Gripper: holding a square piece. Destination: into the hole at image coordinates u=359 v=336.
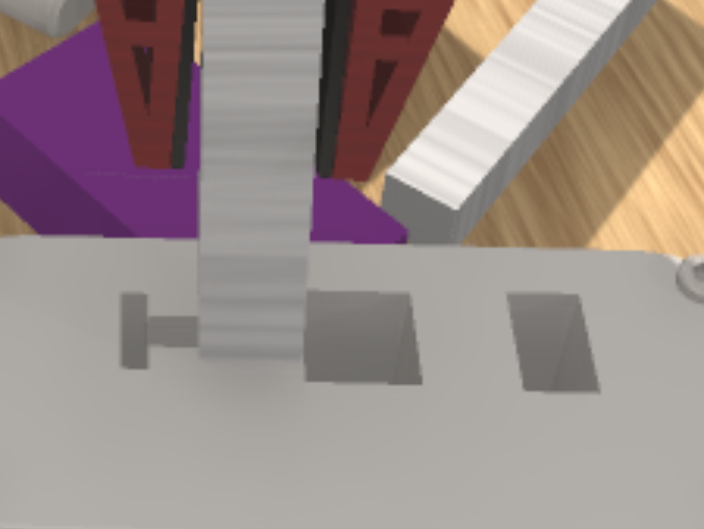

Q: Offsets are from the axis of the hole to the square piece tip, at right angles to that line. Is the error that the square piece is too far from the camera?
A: No
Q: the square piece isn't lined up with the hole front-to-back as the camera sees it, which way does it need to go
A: back, away from the camera
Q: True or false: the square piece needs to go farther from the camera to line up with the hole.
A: True
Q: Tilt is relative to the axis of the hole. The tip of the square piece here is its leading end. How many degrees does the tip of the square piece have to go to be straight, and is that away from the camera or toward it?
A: 5°, away from the camera
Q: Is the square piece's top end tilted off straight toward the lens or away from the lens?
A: Away from the lens, 5 degrees.
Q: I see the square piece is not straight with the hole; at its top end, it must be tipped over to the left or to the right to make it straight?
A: It must be tipped to the right.
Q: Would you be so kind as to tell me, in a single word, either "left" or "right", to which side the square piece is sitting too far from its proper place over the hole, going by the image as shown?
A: left
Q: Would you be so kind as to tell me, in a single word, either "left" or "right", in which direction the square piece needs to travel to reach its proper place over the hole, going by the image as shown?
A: right
